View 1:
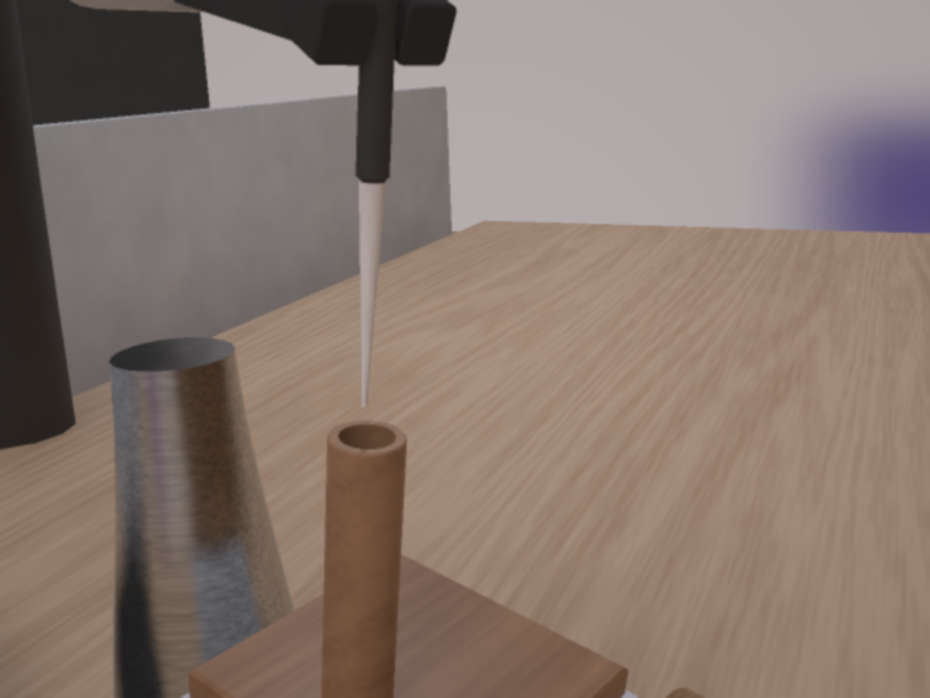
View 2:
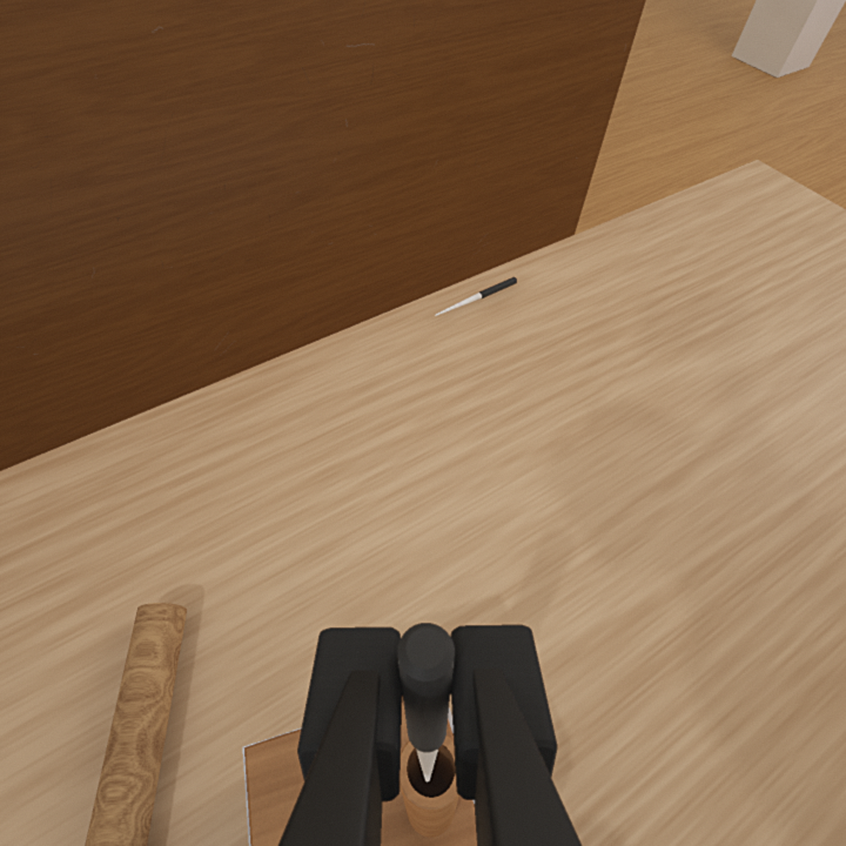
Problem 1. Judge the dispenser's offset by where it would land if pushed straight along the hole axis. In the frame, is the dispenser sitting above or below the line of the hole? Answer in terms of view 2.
Below
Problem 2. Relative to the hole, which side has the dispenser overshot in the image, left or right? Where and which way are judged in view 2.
Left
